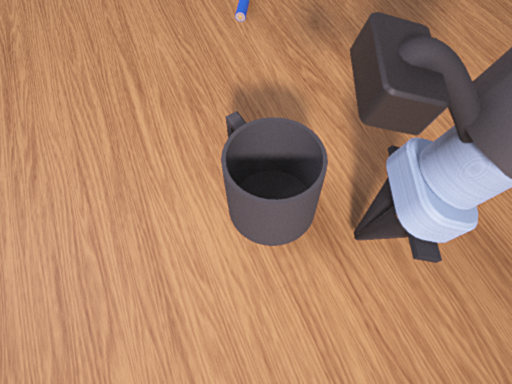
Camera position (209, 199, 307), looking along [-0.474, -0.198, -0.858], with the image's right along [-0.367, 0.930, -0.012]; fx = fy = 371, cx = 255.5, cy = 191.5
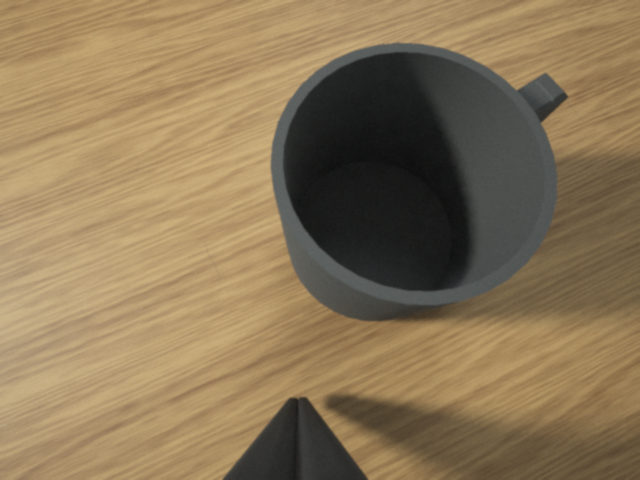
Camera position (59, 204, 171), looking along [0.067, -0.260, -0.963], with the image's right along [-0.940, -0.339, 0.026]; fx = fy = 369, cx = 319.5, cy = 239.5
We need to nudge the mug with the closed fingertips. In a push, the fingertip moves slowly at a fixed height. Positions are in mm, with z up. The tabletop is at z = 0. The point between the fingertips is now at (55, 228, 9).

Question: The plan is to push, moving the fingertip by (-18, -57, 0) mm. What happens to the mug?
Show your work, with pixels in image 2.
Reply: The push goes from (298, 402) to (382, 285).
In image 2, it goes mostly up.
The center of mass is at (395, 206). Projected to the push's height, it's at (384, 223).
The push's line passes right of the center of mass.
Pushing up, right of the center of mass, turns it counterclockwise.
Answer: It slides, and turns counterclockwise by about 10° (seen from above).

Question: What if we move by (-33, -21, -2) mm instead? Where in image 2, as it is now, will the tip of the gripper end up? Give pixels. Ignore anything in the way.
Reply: (389, 378)
